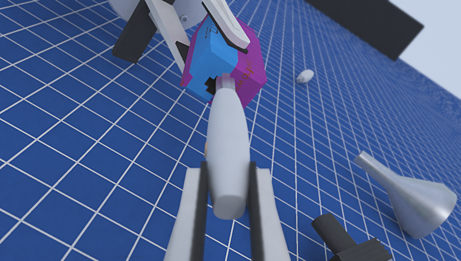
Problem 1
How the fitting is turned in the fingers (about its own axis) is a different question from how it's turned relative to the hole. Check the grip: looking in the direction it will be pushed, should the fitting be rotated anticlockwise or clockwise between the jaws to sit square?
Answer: It should be rotated anticlockwise between the jaws.

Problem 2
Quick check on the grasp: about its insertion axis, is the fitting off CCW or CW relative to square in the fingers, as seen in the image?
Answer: CW

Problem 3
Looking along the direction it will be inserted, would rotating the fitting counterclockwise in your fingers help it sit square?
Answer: Yes

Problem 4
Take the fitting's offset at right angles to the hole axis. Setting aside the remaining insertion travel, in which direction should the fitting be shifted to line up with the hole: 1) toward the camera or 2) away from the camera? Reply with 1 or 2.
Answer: 2

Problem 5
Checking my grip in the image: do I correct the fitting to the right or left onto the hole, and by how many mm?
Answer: Left, 3 mm

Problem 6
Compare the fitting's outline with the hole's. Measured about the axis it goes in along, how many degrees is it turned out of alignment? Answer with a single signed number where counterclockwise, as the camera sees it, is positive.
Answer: +28 degrees

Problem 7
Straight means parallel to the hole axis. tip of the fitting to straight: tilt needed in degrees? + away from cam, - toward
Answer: +2°

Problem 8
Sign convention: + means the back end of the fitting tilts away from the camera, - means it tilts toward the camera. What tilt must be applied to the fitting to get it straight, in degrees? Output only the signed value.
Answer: -2
